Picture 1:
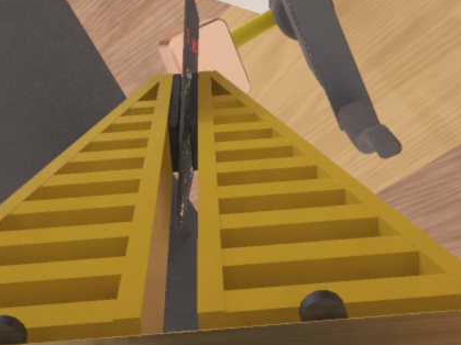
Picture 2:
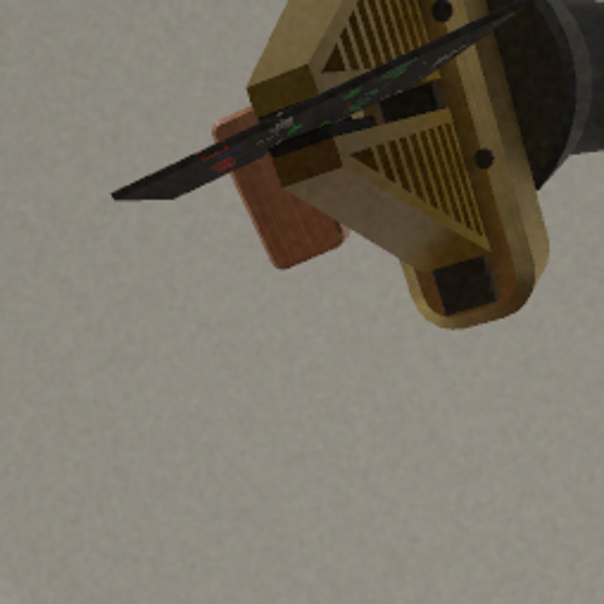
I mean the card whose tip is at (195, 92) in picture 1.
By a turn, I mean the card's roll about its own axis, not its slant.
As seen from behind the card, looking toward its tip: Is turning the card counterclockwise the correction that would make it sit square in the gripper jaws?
yes
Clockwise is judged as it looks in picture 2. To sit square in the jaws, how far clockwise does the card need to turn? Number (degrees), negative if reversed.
+5.9
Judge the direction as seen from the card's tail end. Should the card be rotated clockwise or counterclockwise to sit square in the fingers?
counterclockwise
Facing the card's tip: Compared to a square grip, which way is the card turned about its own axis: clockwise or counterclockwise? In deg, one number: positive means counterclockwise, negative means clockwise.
+5.9
